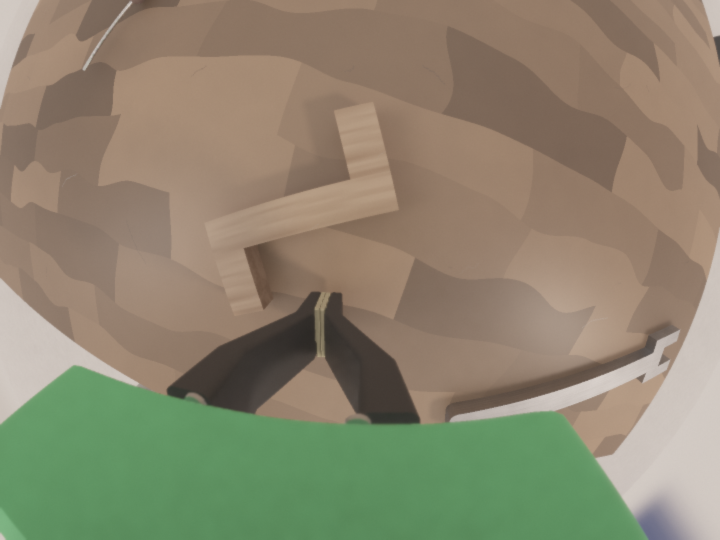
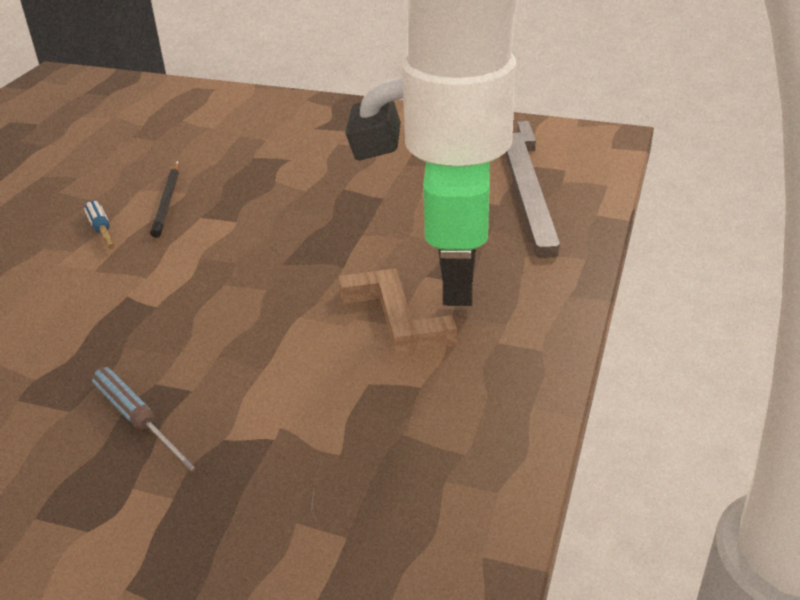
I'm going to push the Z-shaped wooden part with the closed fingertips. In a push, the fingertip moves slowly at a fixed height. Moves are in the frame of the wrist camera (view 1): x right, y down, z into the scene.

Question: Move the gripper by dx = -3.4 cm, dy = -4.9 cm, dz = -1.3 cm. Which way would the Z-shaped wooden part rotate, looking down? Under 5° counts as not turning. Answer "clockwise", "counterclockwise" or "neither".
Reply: clockwise
